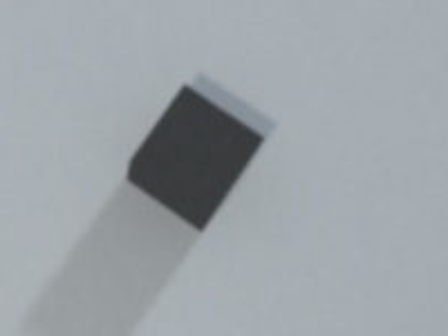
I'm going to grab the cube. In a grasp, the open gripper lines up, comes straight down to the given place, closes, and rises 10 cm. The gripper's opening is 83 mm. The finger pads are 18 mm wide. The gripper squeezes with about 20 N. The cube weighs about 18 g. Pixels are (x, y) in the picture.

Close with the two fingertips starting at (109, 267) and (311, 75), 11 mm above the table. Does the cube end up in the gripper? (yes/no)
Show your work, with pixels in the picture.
Way in: clear.
The fingers overlap it by 17 mm from their tips.
Width at the pads: 29 mm
Once gripped, the pads press on it head-on.
Weight: about 18 g
Center of mass: (193, 159), 7 mm horizontally from the middle of where it's gripped
The pads can hold that.
Answer: yes
